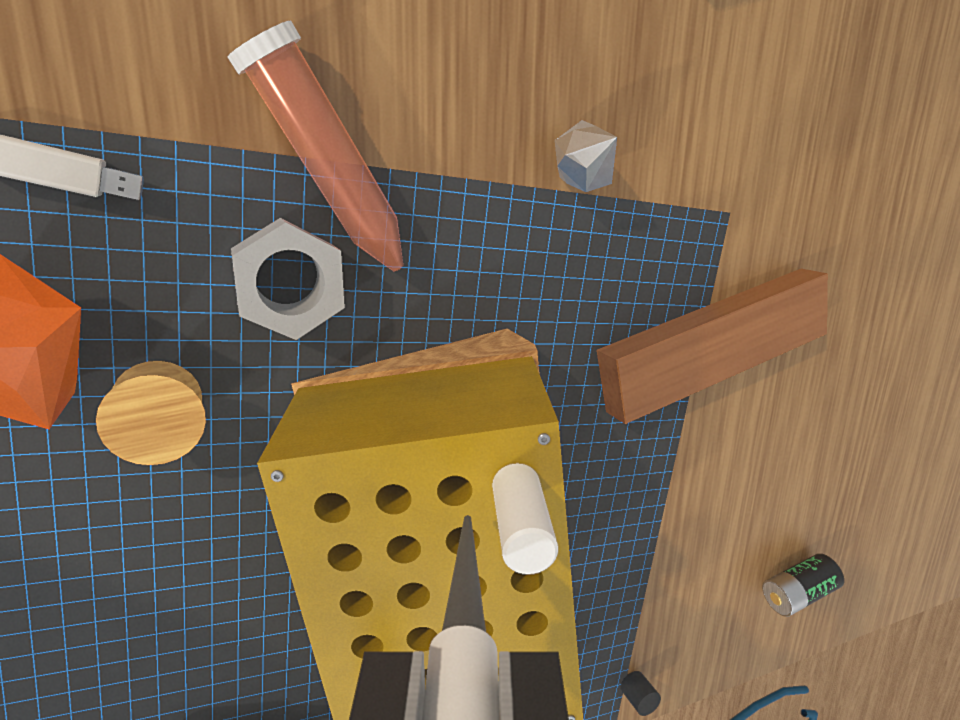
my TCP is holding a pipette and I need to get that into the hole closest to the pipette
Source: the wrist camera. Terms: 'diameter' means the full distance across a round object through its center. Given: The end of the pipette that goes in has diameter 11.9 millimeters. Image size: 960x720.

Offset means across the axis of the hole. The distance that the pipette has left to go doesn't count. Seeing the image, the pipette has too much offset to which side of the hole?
The right
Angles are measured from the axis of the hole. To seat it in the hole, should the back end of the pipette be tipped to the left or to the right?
right
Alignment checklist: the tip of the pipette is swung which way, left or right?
right
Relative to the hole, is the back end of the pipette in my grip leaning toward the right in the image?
No
